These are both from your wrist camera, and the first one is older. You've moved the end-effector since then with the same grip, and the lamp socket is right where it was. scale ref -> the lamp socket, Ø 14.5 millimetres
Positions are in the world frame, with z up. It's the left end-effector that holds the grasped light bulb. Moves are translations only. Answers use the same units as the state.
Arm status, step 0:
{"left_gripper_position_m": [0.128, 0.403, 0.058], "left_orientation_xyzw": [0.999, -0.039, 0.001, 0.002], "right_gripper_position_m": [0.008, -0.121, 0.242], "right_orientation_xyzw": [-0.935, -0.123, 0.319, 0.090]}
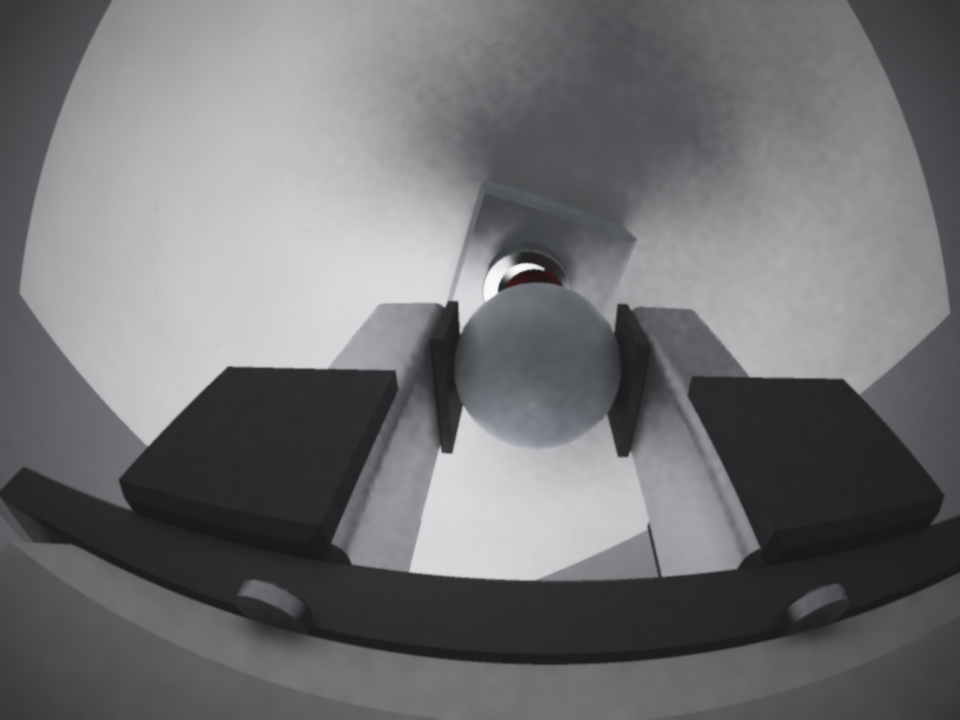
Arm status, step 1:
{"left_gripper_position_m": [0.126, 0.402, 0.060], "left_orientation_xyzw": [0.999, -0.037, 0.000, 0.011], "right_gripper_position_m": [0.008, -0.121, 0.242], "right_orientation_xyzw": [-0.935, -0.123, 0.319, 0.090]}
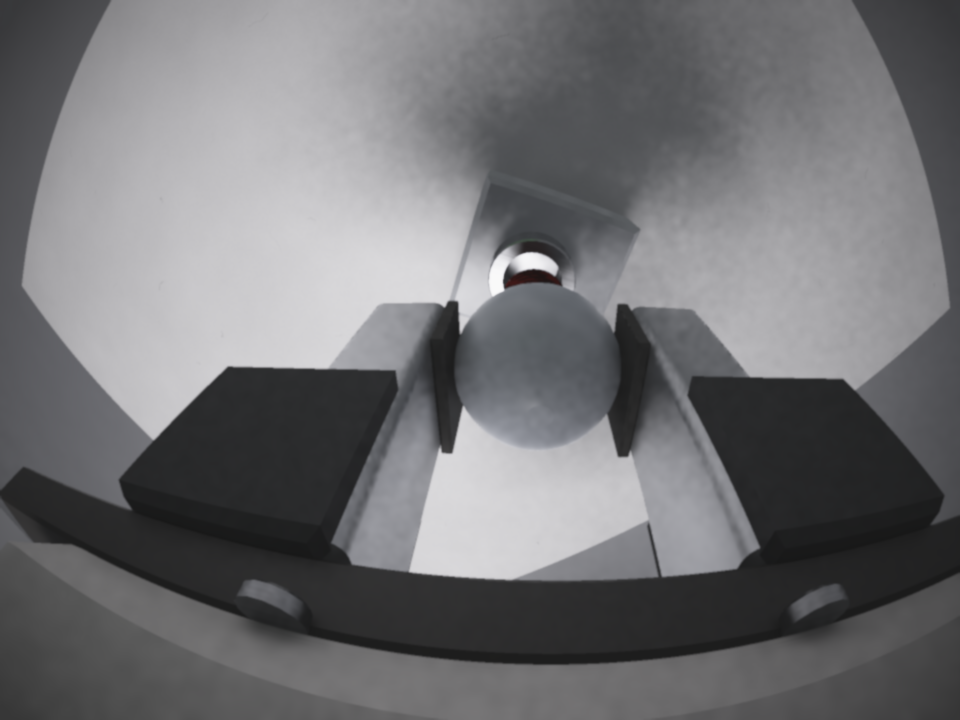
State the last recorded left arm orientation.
[0.999, -0.037, 0.000, 0.011]

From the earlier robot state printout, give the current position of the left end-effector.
[0.126, 0.402, 0.060]
